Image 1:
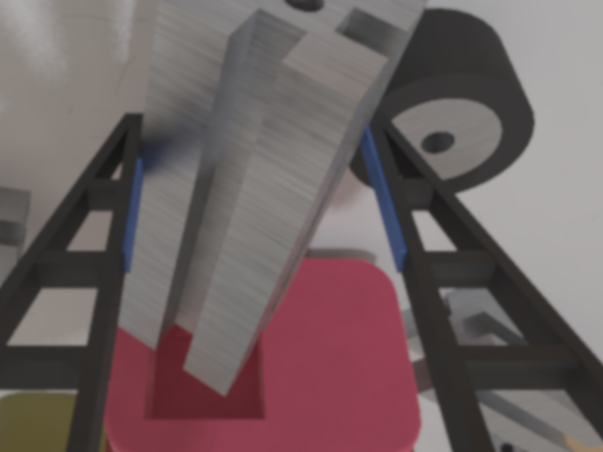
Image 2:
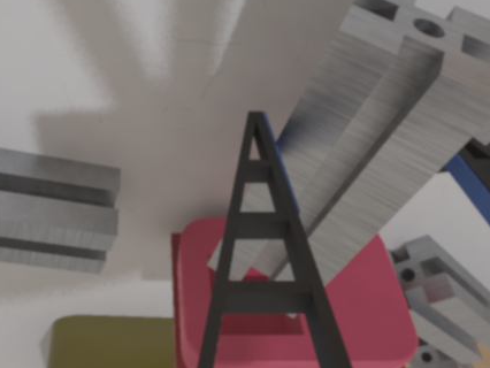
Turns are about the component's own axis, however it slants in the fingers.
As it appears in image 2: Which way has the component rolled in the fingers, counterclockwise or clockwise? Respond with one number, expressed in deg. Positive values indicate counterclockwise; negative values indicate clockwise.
-30.5
